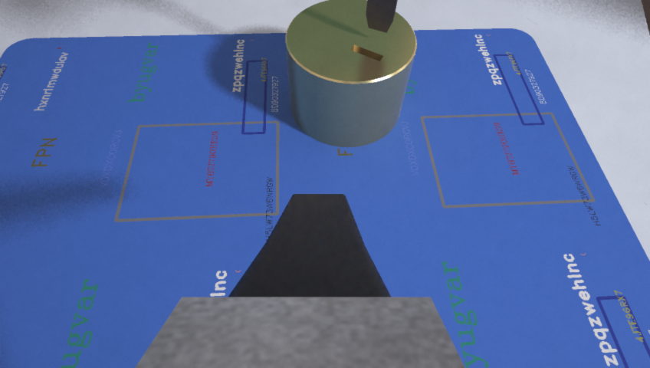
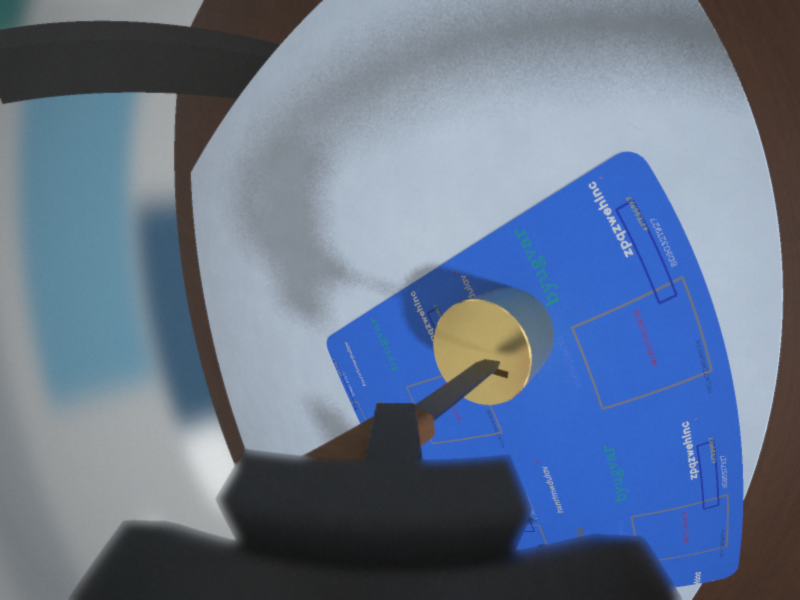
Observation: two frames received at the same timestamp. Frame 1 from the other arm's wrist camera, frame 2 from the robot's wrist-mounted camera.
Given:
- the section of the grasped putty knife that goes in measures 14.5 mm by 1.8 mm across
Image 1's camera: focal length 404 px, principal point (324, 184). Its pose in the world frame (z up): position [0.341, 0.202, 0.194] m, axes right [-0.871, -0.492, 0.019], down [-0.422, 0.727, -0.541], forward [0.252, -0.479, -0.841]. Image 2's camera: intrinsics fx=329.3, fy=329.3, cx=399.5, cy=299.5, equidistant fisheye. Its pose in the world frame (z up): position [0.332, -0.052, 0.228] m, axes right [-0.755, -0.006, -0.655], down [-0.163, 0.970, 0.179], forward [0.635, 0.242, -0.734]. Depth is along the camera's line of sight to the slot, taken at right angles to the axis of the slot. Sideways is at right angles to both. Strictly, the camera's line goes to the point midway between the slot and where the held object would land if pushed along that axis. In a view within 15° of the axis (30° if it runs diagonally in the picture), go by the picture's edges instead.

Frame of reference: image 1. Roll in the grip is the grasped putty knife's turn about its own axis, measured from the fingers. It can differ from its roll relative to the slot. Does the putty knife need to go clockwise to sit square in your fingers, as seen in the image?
Yes

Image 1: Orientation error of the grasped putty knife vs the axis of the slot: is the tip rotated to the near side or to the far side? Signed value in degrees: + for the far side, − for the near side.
1
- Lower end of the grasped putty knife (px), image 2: (492, 360)
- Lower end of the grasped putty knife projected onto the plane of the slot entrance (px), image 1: (375, 42)
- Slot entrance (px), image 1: (366, 52)
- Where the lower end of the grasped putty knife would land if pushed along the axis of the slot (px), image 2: (497, 356)

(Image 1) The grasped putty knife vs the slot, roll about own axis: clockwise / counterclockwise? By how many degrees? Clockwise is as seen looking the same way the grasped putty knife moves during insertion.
7° counterclockwise

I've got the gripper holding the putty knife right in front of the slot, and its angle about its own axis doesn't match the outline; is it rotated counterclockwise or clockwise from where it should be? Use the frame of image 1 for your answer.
It's rotated 7° counterclockwise from where it should be.

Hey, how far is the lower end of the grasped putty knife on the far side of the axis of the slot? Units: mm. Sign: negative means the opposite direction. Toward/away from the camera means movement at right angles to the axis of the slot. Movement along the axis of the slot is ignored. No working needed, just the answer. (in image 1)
9.6

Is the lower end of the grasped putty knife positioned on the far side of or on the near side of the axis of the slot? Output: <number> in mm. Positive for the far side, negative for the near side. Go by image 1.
9.6
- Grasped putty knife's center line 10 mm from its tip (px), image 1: (380, 12)
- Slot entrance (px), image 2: (495, 371)
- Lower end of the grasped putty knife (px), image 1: (377, 29)
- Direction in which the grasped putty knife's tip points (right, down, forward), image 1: [-0.02, 0.53, 0.85]
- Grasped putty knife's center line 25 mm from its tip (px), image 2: (472, 376)
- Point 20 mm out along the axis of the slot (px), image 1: (371, 19)
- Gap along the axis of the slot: 7.7 mm
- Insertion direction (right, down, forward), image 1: [-0.02, 0.54, 0.84]

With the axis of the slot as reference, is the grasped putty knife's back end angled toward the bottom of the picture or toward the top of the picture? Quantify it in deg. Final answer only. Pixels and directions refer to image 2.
1° down

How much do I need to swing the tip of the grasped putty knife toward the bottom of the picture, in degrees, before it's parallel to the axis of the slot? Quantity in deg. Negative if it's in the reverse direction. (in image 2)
1

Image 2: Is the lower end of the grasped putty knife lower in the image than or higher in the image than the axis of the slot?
Higher

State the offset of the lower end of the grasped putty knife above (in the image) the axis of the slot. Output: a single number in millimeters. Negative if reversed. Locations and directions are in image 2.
6.4
